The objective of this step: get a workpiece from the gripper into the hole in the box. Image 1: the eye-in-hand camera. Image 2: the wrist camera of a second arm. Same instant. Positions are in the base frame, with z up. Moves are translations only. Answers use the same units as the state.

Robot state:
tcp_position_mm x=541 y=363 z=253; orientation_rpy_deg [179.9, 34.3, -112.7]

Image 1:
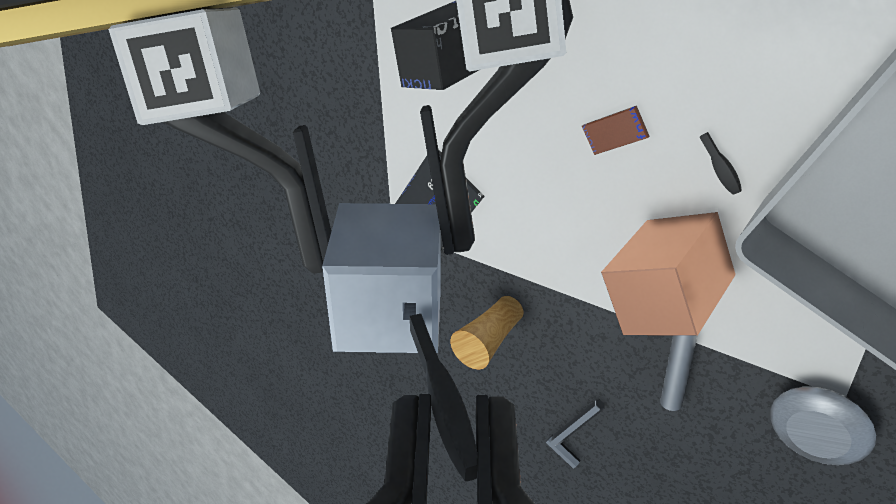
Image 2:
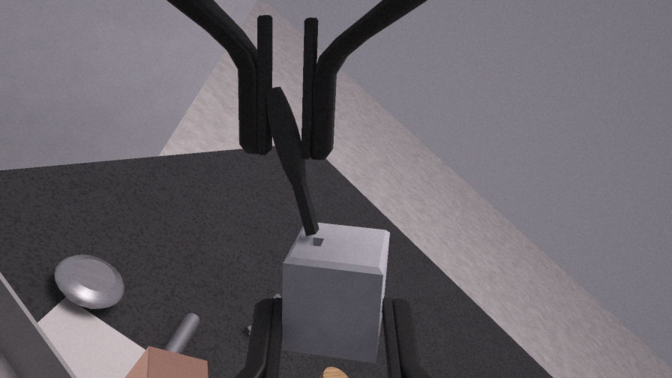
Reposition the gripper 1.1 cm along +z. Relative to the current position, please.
x=0 y=0 z=11
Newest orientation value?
[179.9, 34.3, -112.7]
